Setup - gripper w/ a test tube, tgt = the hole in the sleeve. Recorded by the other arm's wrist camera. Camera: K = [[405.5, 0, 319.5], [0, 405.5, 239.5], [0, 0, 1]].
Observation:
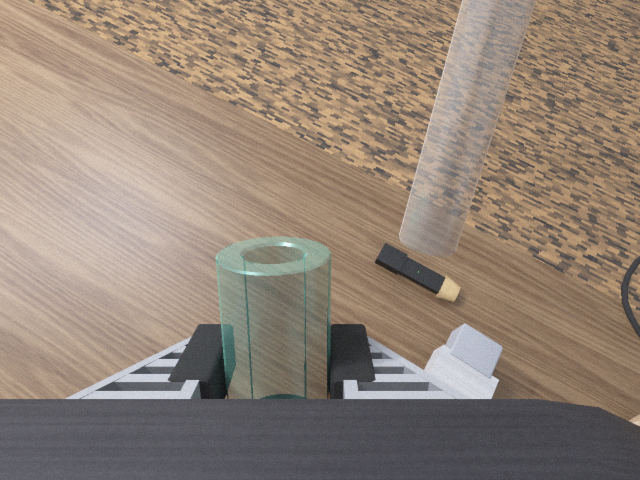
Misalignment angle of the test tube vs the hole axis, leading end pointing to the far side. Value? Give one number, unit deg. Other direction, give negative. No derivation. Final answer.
+0.5
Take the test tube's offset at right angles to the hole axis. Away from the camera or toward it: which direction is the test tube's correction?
Toward the camera.
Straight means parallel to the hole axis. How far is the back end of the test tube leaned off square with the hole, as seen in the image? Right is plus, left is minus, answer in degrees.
11.1°
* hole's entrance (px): (274, 252)
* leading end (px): (425, 246)
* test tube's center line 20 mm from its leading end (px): (454, 149)
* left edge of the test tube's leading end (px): (400, 241)
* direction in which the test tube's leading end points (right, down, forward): [-0.19, 0.93, 0.31]
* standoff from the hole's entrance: 1 mm
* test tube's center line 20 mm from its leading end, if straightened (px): (433, 147)
